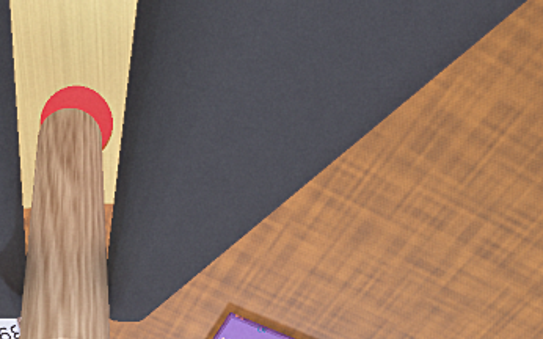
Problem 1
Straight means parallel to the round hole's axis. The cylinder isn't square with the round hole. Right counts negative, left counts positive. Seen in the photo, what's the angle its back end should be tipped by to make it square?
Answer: 3°
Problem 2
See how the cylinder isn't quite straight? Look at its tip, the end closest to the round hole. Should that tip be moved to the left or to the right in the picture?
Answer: Right
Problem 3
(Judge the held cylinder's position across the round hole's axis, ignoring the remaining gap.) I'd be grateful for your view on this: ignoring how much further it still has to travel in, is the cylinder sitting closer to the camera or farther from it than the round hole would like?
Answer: closer
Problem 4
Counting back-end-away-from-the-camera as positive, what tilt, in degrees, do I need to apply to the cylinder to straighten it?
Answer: -3 degrees
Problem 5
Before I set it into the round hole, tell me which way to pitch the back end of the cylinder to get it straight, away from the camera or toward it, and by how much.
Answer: Toward the camera by 3°
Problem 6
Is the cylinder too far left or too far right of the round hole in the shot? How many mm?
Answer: Left, 0.9 mm
